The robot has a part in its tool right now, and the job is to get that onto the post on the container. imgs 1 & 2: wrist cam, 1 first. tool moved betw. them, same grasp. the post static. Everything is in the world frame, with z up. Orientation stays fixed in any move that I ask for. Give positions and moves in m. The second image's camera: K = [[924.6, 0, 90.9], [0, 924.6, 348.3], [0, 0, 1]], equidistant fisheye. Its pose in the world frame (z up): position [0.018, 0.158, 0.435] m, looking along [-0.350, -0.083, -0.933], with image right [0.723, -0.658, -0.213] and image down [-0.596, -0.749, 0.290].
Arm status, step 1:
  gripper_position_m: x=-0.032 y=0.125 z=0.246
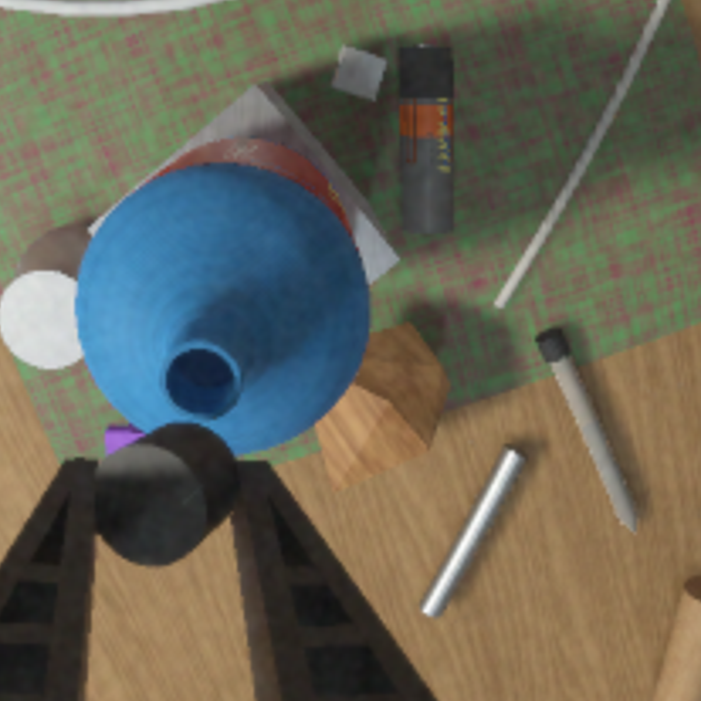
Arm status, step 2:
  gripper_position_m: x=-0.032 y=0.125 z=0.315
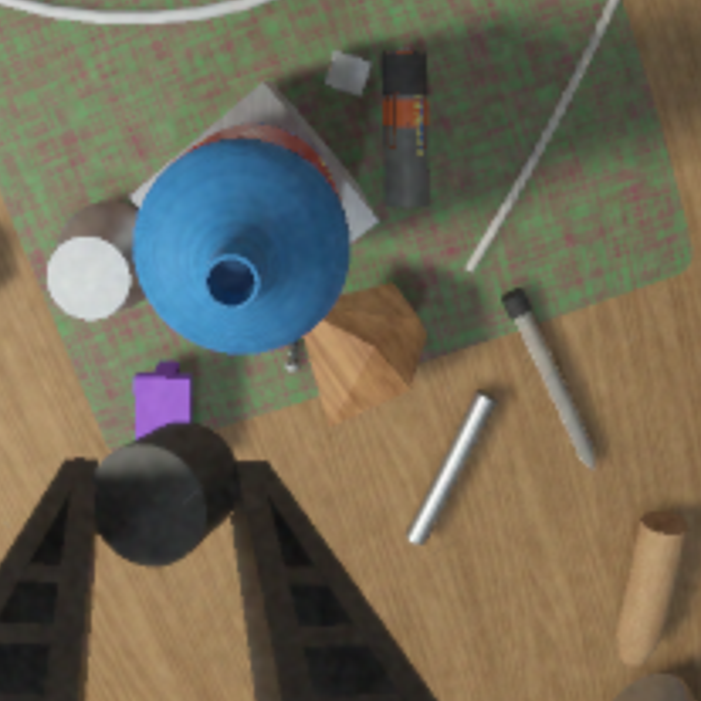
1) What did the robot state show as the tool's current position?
x=-0.032 y=0.125 z=0.315

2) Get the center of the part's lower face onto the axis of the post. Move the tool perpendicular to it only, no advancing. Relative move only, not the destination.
x=0.008 y=0.008 z=0.000

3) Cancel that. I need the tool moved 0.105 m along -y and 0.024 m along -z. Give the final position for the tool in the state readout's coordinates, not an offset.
x=-0.032 y=0.020 z=0.291
